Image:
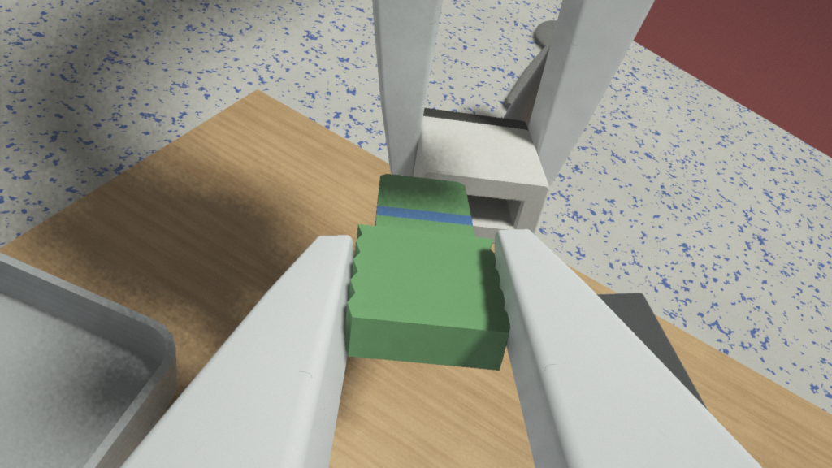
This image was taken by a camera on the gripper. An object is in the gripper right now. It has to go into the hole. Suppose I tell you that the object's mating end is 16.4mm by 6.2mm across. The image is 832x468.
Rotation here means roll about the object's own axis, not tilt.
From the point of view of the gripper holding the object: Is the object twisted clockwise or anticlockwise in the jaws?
Clockwise
